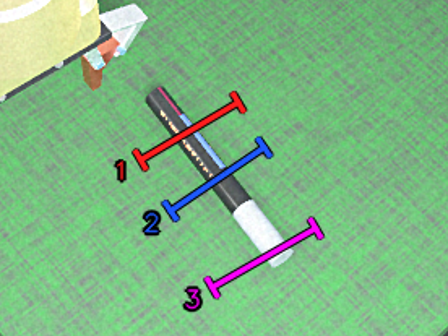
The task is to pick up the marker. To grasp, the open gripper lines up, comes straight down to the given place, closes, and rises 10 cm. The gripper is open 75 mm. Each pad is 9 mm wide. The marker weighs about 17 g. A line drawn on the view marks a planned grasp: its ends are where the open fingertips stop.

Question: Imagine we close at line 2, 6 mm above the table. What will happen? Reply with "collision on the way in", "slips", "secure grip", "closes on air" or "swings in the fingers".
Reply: secure grip
